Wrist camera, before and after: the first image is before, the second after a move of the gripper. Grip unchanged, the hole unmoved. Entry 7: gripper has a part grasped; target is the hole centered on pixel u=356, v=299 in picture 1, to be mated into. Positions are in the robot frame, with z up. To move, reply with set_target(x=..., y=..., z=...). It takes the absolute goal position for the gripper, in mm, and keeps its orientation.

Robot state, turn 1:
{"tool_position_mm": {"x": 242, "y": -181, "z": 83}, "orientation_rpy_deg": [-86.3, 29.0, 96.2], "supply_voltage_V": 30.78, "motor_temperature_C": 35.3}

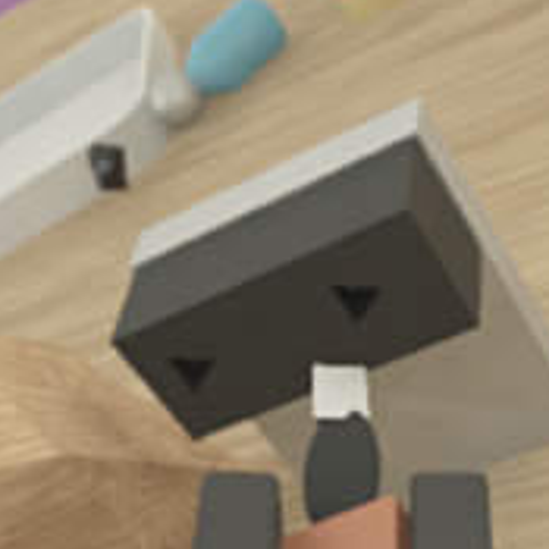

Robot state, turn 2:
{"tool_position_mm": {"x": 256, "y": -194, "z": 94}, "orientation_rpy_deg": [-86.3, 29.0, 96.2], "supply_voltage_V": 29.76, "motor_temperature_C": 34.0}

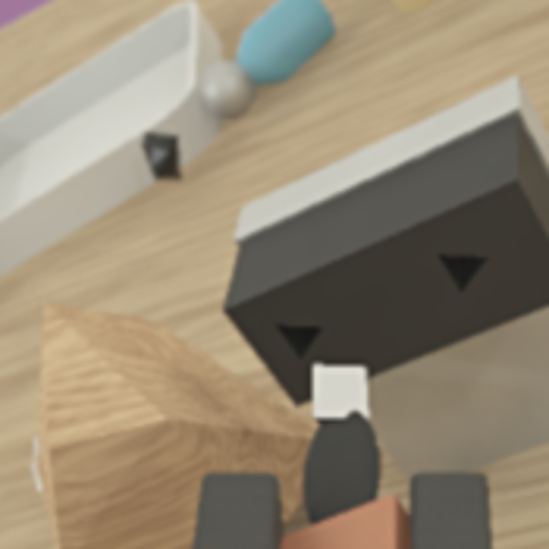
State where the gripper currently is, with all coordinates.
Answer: {"x": 256, "y": -194, "z": 94}
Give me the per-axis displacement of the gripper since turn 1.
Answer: {"x": 14, "y": -13, "z": 11}
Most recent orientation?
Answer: [-86.3, 29.0, 96.2]
